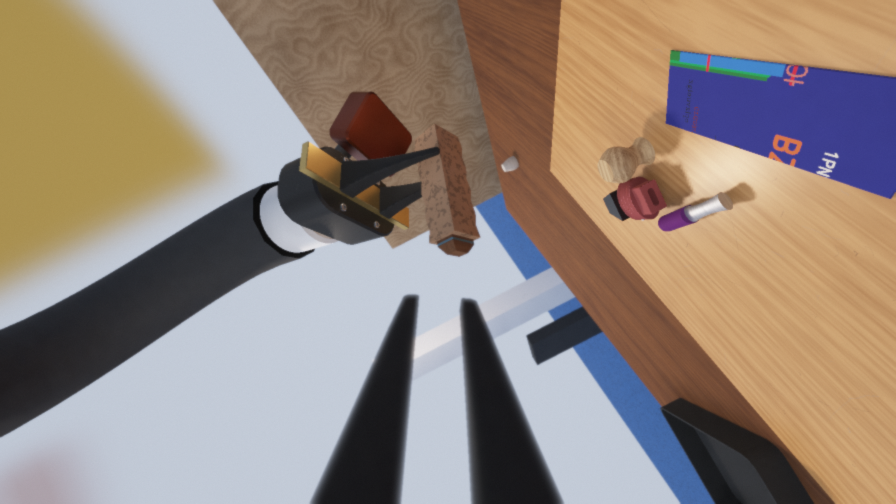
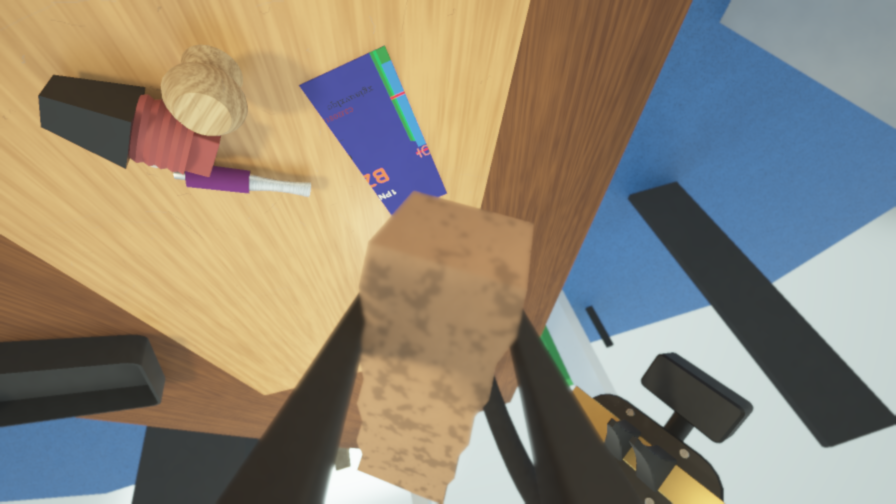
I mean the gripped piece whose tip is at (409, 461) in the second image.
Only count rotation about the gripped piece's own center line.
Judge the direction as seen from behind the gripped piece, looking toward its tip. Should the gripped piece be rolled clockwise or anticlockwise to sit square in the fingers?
anticlockwise
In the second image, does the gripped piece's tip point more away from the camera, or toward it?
away
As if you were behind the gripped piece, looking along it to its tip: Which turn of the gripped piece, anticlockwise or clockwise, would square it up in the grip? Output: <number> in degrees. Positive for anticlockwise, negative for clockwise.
16
